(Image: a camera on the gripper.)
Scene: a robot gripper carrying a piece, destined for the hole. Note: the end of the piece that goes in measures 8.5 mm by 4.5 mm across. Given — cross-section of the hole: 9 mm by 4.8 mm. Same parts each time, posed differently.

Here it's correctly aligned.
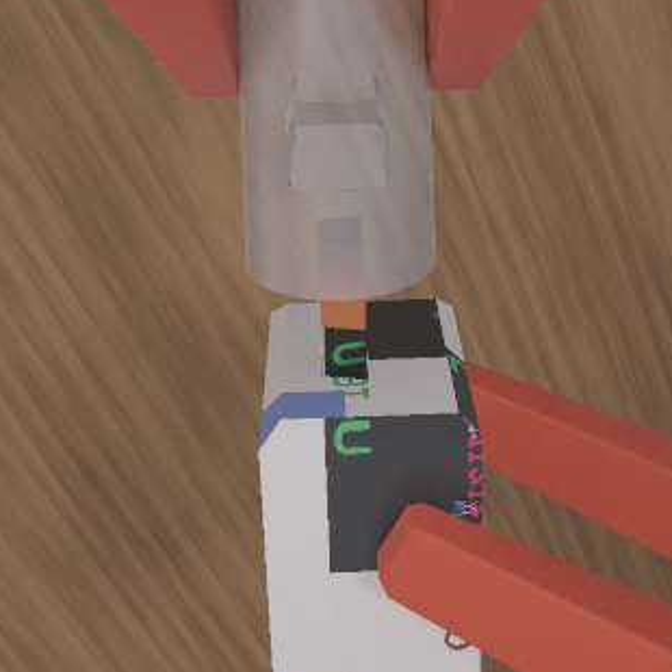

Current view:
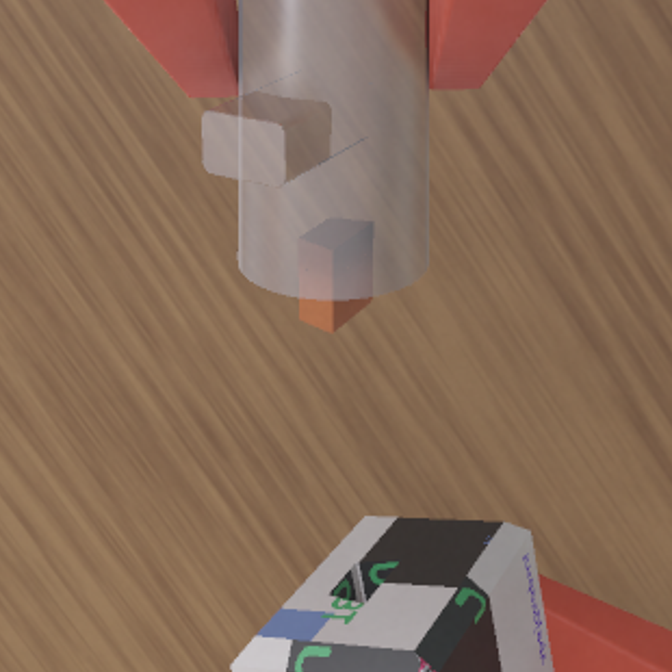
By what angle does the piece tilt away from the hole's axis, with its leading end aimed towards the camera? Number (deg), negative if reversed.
-11

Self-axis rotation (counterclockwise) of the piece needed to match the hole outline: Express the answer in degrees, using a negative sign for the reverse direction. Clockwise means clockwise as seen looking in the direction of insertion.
3

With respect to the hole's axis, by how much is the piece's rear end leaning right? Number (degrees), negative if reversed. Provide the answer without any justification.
10

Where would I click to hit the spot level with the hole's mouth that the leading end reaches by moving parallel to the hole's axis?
(379, 558)

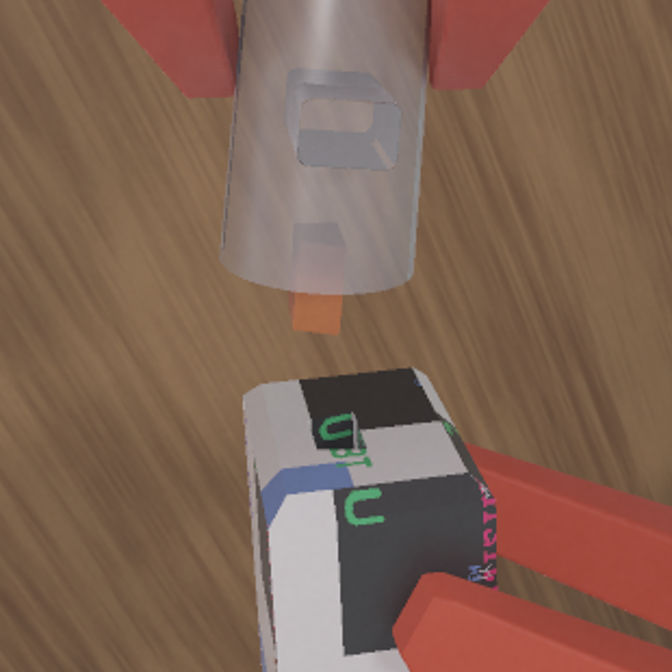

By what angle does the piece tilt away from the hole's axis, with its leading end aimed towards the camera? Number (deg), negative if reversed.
1

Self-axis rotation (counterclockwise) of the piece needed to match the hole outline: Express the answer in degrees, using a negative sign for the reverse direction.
2

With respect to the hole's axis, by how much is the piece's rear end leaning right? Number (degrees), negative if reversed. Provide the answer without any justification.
7

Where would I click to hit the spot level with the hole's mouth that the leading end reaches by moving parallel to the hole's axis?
(317, 422)

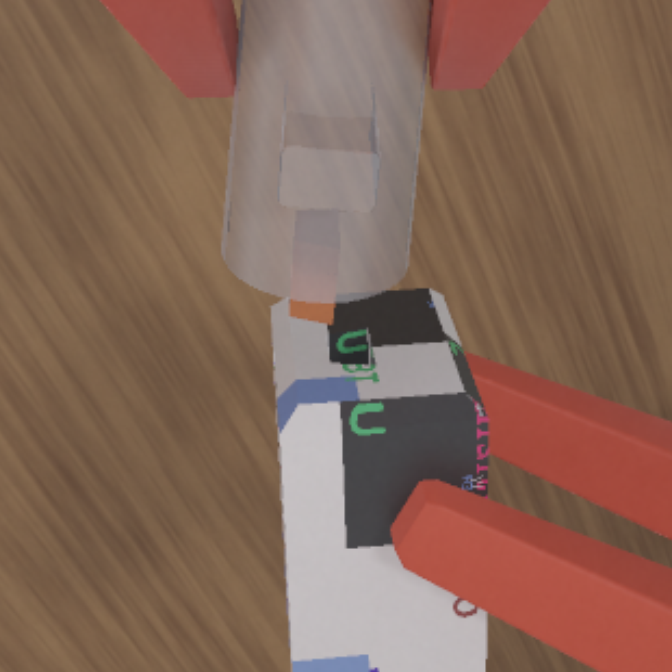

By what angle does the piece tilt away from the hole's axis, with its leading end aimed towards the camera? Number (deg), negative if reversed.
-7

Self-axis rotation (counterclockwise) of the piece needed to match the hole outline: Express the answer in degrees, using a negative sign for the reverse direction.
4

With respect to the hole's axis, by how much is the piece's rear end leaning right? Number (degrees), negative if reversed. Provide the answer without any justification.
7

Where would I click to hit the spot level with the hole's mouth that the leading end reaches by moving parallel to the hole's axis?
(313, 365)

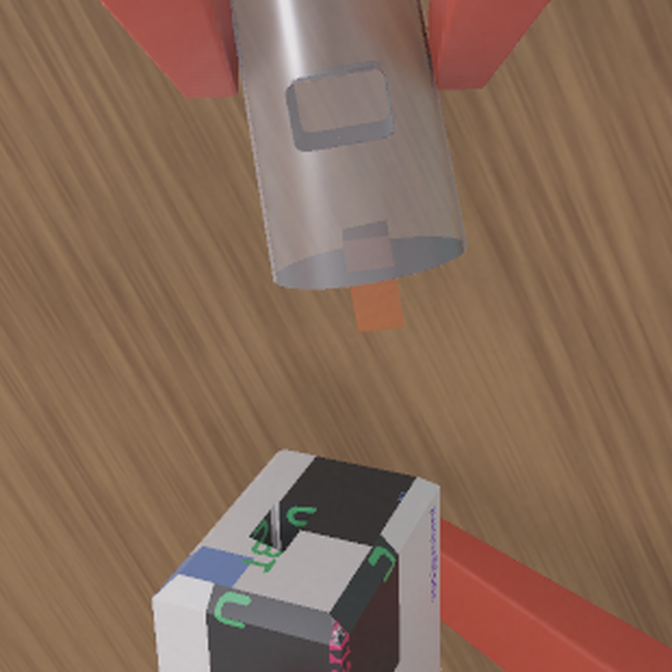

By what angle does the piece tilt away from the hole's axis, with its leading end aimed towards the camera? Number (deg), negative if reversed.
12

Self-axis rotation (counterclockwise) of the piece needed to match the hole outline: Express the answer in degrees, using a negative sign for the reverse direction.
-24

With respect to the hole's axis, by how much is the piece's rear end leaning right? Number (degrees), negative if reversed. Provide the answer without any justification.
-8

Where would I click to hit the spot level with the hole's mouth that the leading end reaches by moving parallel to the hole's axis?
(385, 549)

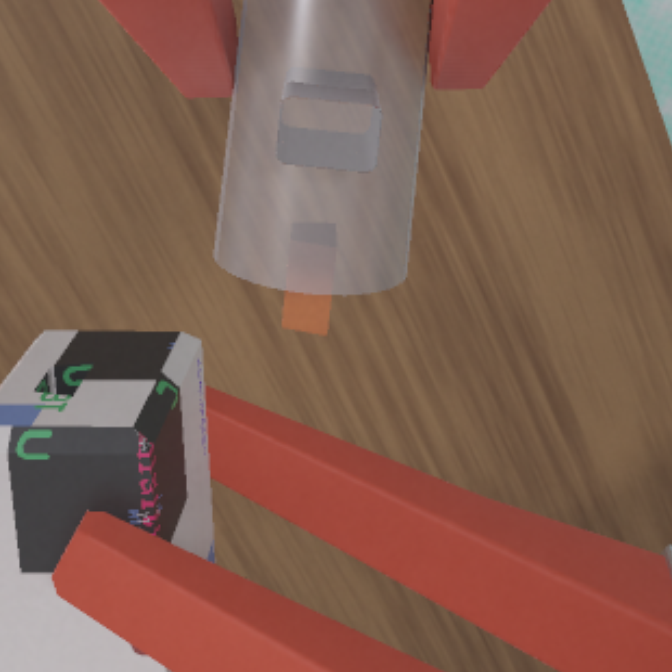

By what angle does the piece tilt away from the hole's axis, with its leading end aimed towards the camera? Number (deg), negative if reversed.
1

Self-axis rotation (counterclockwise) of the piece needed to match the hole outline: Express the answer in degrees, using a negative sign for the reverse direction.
-5

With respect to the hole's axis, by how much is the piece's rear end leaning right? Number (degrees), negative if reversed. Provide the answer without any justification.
8

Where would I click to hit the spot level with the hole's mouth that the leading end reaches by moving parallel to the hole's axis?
(308, 430)

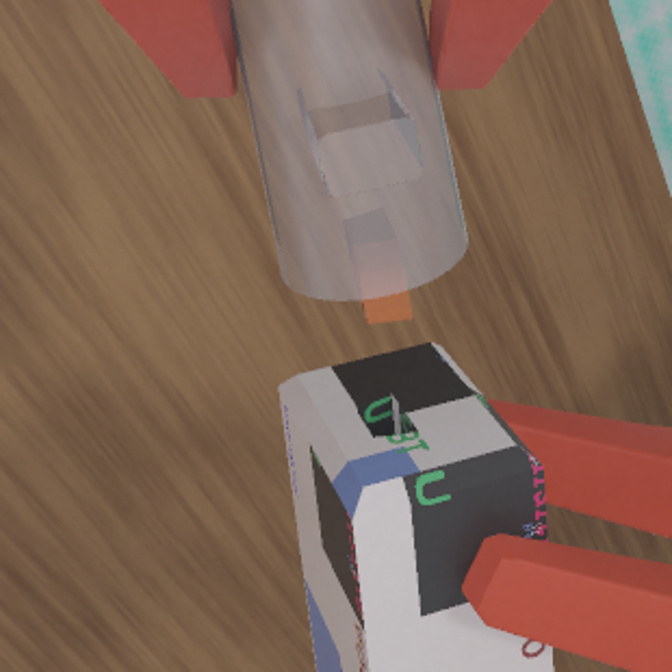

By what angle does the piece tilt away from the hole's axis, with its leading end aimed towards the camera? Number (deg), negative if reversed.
-1

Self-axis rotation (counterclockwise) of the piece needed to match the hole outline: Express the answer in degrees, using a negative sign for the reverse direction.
9

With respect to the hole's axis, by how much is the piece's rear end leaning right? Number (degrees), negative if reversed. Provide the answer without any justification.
-5

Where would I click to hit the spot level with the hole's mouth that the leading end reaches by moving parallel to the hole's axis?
(396, 437)

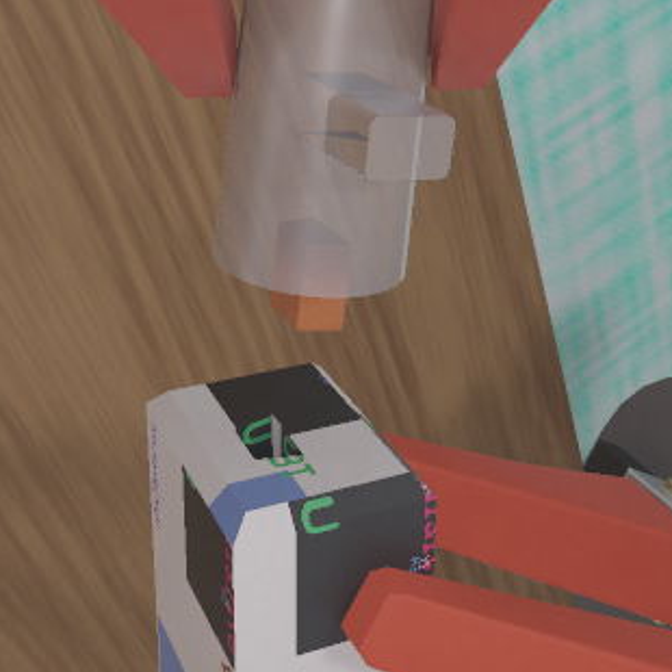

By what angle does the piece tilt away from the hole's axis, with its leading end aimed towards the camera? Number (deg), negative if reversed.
2

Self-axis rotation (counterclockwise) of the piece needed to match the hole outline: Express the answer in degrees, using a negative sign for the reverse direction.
-4

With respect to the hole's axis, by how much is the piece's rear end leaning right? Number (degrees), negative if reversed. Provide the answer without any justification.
6

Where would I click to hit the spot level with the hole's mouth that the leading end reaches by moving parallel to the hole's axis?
(303, 429)
